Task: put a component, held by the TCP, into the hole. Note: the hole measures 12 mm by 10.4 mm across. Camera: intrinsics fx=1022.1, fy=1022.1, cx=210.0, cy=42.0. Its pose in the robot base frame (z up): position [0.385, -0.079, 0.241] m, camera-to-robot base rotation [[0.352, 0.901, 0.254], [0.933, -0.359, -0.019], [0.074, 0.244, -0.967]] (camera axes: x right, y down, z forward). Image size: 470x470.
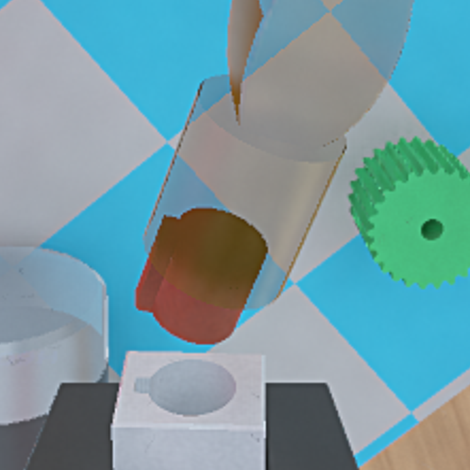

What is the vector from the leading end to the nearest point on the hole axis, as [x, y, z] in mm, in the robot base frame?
[-0.1, 0.1, -1.8]

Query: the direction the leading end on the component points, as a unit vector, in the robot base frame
[0.76, -0.62, -0.17]

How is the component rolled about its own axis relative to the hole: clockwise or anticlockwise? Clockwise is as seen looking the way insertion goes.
Anticlockwise

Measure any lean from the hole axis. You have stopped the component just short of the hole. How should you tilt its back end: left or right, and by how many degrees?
Left, 19°

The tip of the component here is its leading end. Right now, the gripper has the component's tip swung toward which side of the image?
Left

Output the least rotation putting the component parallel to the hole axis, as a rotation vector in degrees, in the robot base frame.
[-1, -6, 19]

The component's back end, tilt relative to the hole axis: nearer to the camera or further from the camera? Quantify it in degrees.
5 degrees nearer

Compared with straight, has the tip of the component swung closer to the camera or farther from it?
farther

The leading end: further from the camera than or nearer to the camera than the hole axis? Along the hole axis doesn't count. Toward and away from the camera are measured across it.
Nearer

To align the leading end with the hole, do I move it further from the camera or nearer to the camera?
Further

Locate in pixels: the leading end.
x=191, y=314

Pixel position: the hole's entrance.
x=191, y=386

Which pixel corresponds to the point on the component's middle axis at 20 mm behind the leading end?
x=251, y=166

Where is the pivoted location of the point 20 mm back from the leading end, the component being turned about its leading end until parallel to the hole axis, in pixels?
x=189, y=150

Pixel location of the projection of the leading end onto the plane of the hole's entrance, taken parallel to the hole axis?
x=192, y=396
